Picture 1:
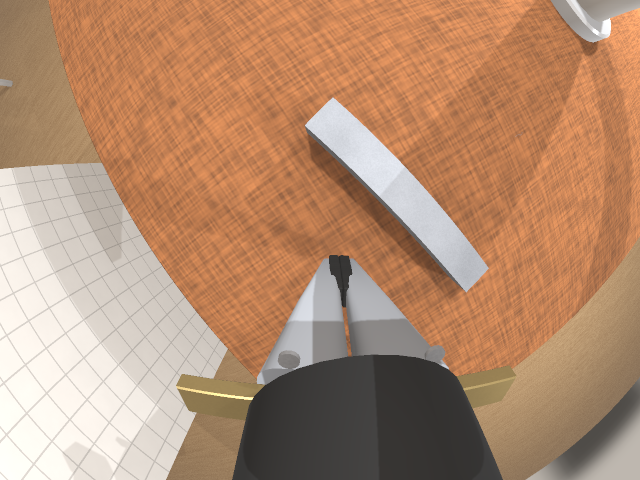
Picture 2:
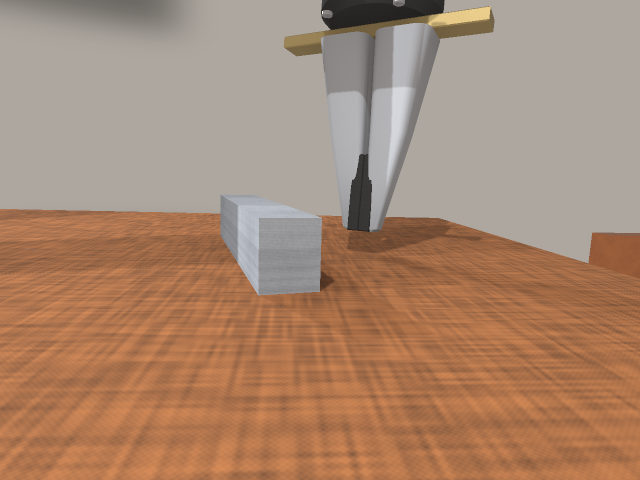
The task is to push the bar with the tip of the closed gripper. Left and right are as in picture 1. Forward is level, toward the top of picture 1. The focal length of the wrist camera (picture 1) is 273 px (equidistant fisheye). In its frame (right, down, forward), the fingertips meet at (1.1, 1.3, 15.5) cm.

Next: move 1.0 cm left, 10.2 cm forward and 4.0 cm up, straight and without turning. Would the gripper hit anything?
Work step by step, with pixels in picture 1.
Path of the gripper's tip: (338, 263) to (321, 52)
Height above the table: 1.1 cm to 5.1 cm
Nothing is in the way.
Answer: No

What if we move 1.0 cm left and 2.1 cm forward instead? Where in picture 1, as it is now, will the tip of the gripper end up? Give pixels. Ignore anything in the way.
(320, 227)

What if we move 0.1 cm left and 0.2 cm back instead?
(336, 267)
